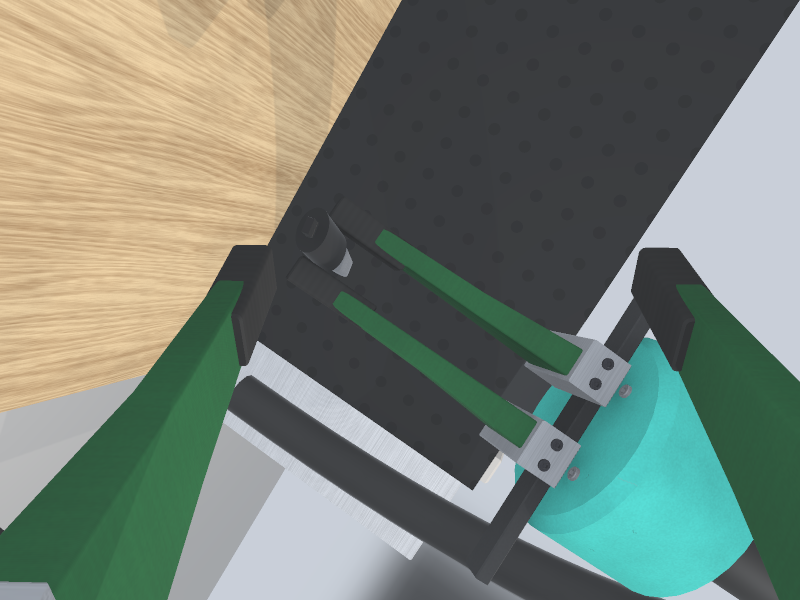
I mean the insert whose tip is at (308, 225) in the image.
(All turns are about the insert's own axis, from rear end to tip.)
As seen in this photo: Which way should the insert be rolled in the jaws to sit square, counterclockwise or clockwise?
Clockwise
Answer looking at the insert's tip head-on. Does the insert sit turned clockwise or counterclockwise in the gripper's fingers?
Counterclockwise
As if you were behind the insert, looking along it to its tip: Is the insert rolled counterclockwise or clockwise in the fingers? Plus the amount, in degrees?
Clockwise, 12.7°
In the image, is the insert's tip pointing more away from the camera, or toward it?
Toward
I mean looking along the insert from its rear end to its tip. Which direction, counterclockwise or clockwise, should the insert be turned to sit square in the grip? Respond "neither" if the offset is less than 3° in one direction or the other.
Counterclockwise
